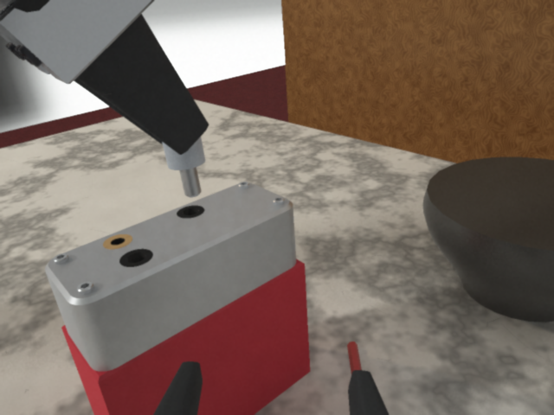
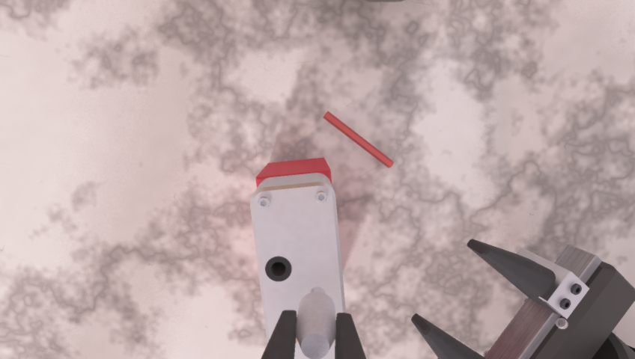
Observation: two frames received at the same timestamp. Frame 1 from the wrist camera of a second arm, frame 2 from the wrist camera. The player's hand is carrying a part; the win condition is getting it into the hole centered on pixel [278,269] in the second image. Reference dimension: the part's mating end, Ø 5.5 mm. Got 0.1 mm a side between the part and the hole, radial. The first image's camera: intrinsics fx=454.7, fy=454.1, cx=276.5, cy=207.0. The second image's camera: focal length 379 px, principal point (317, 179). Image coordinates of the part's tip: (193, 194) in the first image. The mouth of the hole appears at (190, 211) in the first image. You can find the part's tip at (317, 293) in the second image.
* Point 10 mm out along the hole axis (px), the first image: (186, 187)

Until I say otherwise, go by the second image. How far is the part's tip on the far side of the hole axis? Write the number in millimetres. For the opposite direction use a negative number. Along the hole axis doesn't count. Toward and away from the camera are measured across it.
2.9

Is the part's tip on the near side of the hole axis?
No
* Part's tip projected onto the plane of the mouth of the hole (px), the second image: (316, 277)
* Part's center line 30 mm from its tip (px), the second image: (315, 343)

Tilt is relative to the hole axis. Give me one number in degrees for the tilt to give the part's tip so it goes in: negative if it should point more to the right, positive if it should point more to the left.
+3°

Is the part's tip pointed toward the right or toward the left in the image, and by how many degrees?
Toward the right, 3°
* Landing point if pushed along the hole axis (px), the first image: (199, 230)
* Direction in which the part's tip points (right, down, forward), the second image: [0.02, -0.17, 0.99]
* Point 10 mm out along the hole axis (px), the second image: (276, 279)

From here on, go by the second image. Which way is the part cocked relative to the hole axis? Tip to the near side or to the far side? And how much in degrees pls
Near side, 1 degree

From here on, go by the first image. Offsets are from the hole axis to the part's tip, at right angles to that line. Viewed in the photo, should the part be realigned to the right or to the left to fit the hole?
Left
